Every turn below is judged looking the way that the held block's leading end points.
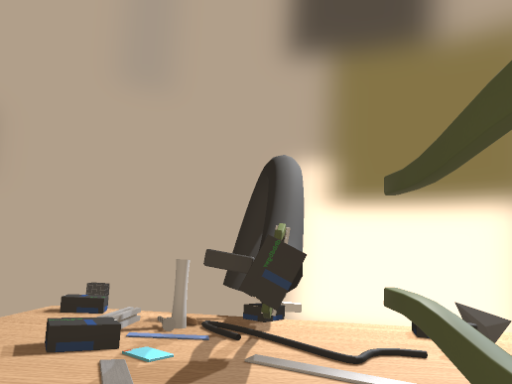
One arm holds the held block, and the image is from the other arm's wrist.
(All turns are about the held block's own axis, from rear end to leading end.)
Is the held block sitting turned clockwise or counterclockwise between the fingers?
counterclockwise
